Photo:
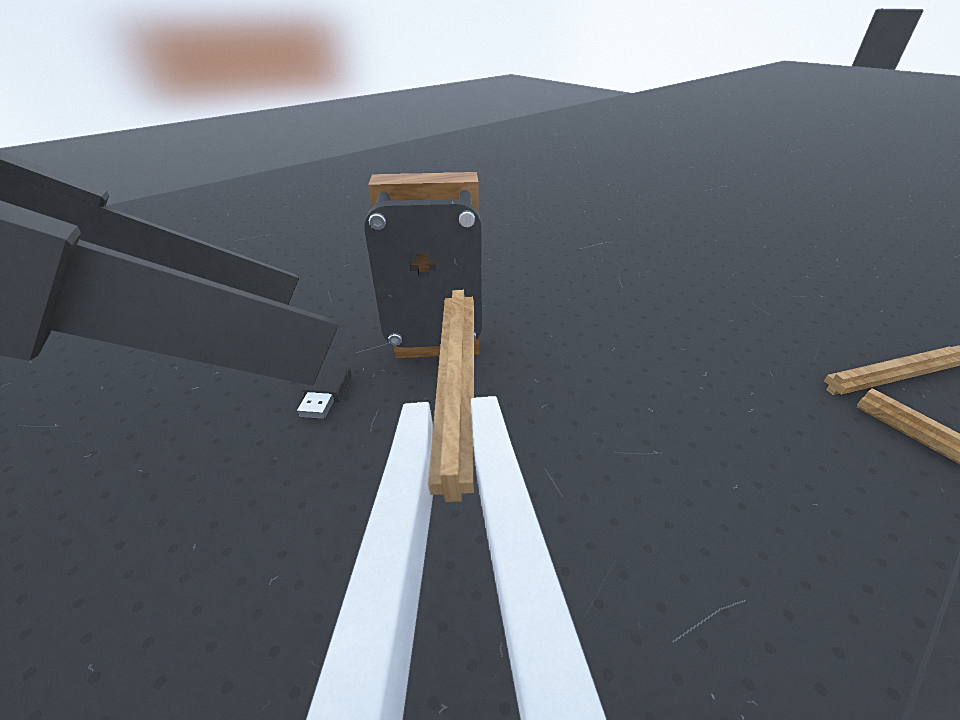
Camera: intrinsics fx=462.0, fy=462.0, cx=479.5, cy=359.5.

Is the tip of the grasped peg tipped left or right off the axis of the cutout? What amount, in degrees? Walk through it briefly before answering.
Tip at (459, 302)
50 mm back along its center line: (455, 400)
If it were straight, that would be at (463, 400)
The difference has a component of 8.4 px left
At about 3.69 px/mm, that's 8.4 / 3.69 = 2.3 mm
Its tail end leans asin(2.3 / 50) = 3° that way, so its tip points right
=> right, 3°
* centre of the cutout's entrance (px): (422, 265)
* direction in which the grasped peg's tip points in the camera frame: [-0.01, -0.63, 0.78]
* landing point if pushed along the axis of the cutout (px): (457, 265)
